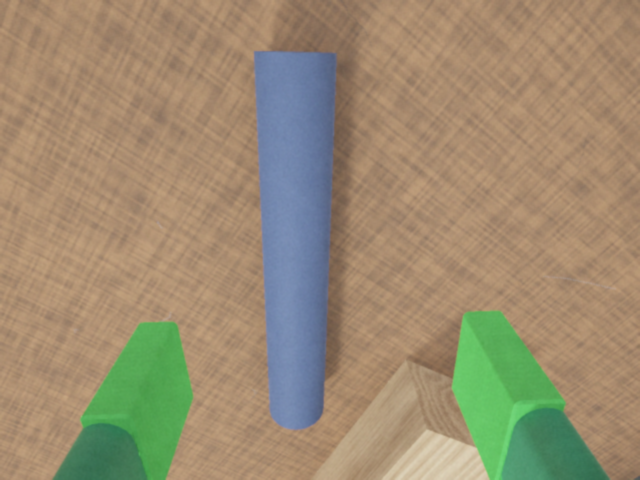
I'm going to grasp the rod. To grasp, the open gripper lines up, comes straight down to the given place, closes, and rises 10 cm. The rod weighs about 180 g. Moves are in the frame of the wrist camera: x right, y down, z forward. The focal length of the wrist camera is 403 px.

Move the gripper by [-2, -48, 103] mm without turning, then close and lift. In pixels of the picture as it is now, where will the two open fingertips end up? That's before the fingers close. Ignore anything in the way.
[249, 207] and [384, 202]

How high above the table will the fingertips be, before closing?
14 mm

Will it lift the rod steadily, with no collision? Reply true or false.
true

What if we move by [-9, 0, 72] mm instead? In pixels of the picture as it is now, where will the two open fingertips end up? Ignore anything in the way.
[219, 311] and [378, 306]

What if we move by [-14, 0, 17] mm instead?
[158, 343] and [389, 336]

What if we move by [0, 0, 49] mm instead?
[229, 322] and [412, 316]

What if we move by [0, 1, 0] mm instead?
[186, 365] and [456, 356]
